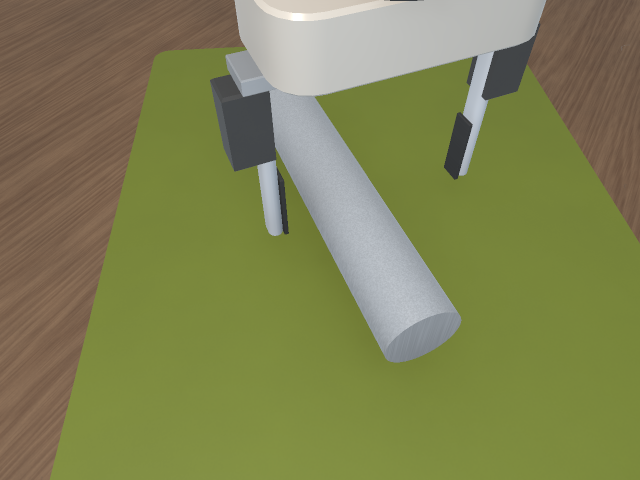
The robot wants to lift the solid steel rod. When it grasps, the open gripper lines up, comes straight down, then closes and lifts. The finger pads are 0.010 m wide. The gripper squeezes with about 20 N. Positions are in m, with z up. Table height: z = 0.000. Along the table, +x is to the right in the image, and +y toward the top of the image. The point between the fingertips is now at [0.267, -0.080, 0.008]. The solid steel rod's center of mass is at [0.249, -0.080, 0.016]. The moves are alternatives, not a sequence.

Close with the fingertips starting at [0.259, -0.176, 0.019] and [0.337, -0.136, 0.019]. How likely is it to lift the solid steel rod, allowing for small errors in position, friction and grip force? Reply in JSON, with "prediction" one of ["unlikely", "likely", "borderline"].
{"prediction": "unlikely"}

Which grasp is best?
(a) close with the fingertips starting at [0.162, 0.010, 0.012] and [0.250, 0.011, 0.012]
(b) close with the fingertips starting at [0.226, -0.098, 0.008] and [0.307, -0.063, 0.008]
(b)

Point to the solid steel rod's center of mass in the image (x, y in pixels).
[333, 185]
